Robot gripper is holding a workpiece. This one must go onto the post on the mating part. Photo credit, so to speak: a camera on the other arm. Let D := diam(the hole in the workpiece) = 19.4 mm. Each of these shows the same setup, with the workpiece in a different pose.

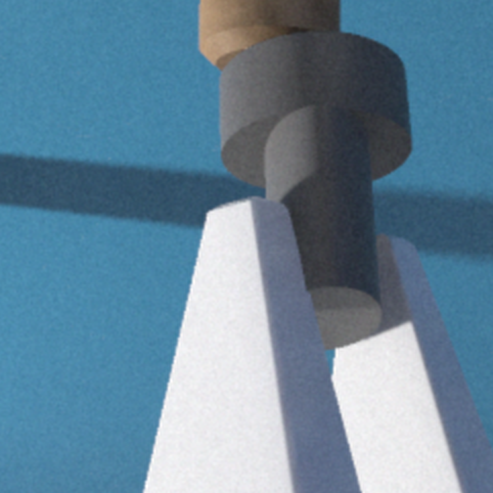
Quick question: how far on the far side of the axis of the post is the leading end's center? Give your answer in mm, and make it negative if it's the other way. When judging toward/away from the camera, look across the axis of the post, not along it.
-2.4
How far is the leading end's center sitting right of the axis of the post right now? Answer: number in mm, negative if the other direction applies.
5.3

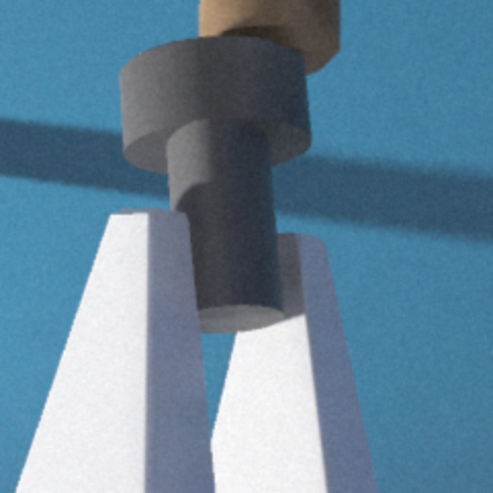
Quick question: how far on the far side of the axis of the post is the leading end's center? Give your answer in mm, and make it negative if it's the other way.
-2.3
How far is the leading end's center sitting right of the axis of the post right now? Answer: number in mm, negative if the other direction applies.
-7.2

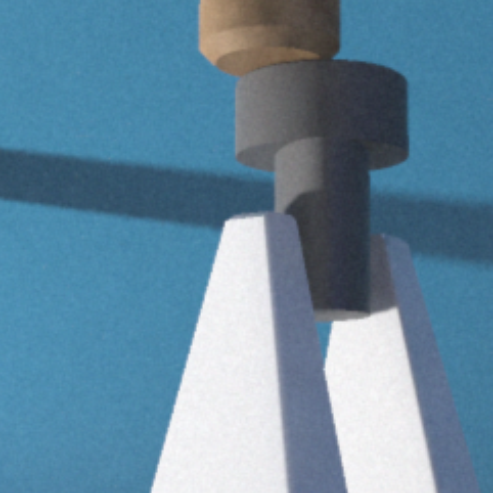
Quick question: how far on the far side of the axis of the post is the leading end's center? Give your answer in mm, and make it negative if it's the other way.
8.8
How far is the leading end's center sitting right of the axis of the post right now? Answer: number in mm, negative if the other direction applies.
6.7
